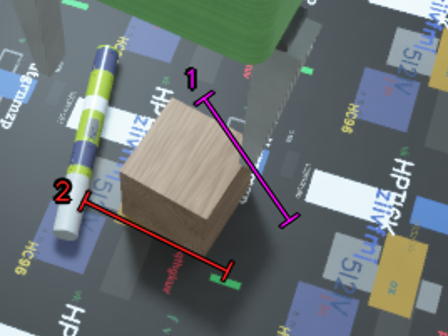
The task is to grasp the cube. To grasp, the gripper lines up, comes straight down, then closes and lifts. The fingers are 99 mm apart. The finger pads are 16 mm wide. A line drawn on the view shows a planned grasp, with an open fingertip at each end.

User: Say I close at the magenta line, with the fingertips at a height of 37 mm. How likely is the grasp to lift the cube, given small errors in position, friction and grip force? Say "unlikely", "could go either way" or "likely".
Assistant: unlikely
